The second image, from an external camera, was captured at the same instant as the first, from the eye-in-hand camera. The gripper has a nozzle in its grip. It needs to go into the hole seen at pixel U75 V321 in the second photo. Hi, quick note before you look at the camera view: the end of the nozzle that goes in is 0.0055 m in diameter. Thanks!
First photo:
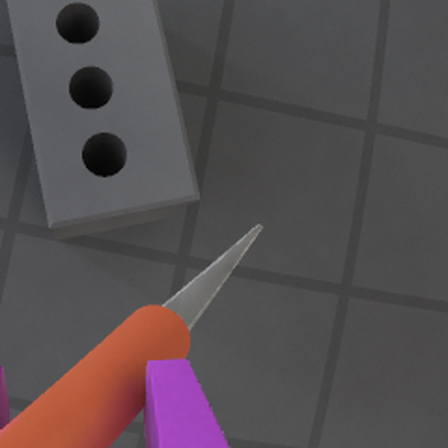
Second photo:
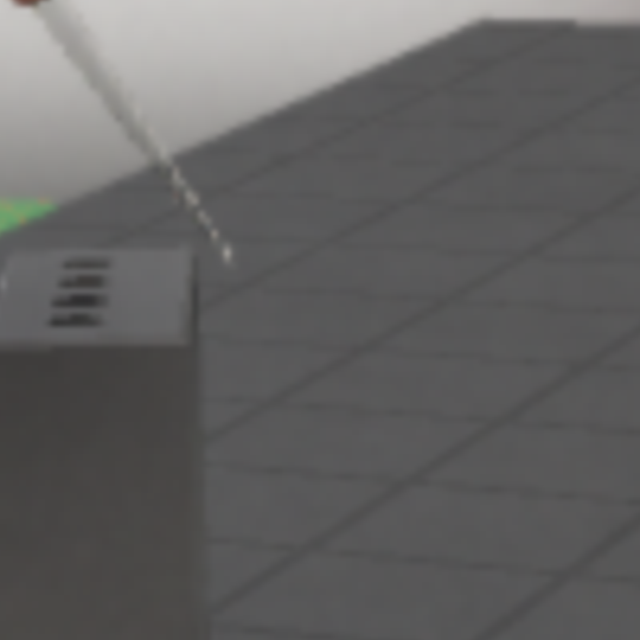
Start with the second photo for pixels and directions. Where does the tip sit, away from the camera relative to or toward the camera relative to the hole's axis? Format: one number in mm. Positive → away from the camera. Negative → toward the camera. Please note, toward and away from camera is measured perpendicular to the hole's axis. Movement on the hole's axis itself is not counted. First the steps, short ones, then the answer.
Tip at [233, 267], hole at [75, 321]
Gap along the axis ≈ 11.9 mm
Pushed straight in, it lands at [236, 348]
Its miss has a component of 32.1 px toward the camera
Scale that way ≈ 1.54 px/mm
Offset = 32.1 / 1.54 = 20.8 mm
So: -20.8

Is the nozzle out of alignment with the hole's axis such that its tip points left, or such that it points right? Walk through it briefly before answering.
Tip at [233, 267]
30 mm back along its center line: [121, 105]
If it were straight, that would be at [227, 61]
The difference has a component of 107.0 px left
At about 7.05 px/mm, that's 107.0 / 7.05 = 15.2 mm
Its rear end leans asin(15.2 / 30) = 30° that way, so its tip points right
So: Right

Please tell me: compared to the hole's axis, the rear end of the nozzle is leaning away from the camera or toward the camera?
Toward
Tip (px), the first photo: [259, 227]
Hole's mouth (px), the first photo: [104, 154]
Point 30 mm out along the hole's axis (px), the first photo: [112, 129]
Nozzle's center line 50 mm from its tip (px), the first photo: [161, 332]
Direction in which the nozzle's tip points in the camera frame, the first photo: [0.45, -0.13, 0.88]
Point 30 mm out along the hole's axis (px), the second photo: [68, 123]
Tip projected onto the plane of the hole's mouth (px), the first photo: [245, 230]

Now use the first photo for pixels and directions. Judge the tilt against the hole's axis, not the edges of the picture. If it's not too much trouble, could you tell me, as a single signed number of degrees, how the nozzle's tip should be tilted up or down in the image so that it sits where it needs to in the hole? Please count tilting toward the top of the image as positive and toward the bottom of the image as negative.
-18°

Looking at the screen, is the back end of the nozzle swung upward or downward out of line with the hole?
downward
